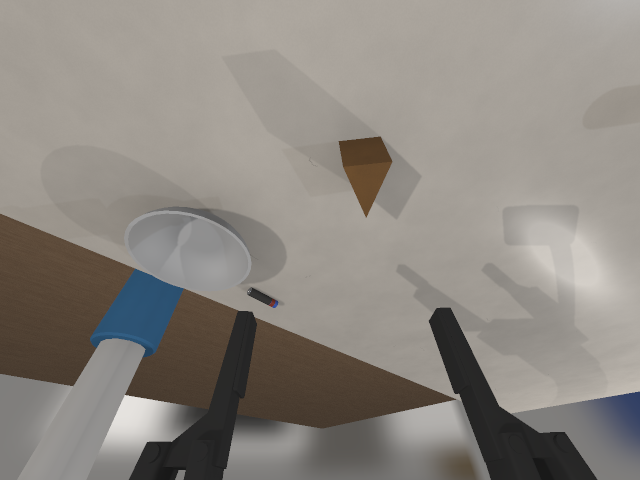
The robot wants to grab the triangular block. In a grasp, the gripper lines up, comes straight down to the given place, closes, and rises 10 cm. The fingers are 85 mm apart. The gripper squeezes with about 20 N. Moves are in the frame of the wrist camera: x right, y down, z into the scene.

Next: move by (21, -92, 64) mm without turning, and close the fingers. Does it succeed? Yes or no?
Yes

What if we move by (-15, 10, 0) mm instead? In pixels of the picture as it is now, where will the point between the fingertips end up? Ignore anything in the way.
(311, 336)

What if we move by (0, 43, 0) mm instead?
(343, 405)

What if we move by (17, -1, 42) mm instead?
(363, 295)

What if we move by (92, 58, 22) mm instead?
(501, 406)

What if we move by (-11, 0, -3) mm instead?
(319, 318)

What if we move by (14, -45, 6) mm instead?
(371, 222)

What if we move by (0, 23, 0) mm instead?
(343, 364)

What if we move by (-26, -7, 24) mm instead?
(295, 291)
